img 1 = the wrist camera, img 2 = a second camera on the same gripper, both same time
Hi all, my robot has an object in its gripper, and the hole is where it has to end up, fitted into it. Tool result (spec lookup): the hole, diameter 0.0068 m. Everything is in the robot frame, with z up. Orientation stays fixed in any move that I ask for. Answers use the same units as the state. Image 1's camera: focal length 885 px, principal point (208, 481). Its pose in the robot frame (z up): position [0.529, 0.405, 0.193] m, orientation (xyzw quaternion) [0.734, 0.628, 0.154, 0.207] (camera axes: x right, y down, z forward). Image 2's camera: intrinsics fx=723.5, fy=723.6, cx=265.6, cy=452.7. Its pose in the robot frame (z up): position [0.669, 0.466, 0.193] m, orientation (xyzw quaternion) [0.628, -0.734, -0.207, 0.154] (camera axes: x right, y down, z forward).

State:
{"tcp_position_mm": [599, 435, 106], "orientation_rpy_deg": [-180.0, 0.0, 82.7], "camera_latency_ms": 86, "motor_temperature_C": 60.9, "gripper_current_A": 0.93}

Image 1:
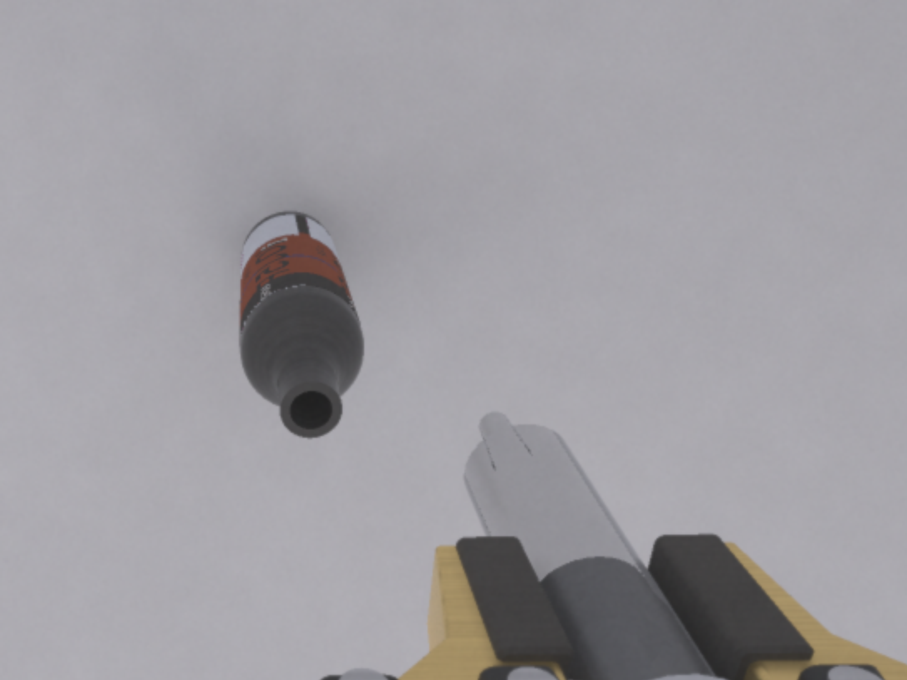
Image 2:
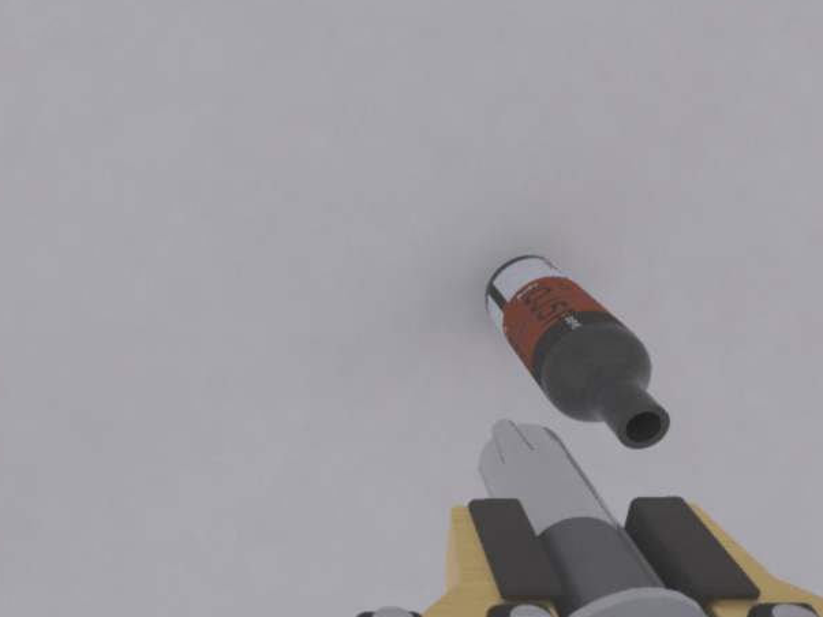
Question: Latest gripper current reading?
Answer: 0.93 A
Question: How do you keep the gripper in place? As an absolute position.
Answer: [599, 435, 106]
